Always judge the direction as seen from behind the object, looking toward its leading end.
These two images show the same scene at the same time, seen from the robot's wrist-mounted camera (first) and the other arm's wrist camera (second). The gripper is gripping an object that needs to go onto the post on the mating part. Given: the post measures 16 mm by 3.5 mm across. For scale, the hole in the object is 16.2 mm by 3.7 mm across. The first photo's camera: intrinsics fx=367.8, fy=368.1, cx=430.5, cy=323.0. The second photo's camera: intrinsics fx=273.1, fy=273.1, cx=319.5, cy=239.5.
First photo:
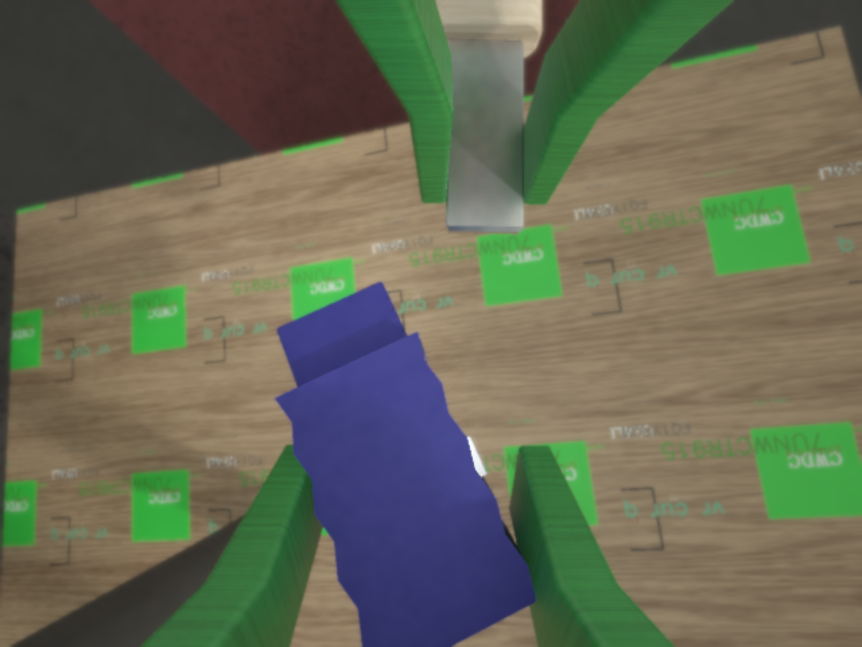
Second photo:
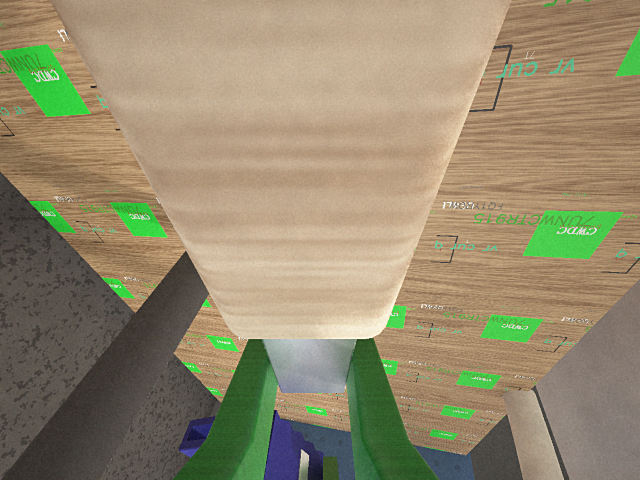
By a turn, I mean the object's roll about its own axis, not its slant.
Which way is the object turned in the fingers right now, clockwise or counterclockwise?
Counterclockwise

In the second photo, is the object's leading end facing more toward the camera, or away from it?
Toward

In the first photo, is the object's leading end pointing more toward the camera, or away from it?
Away
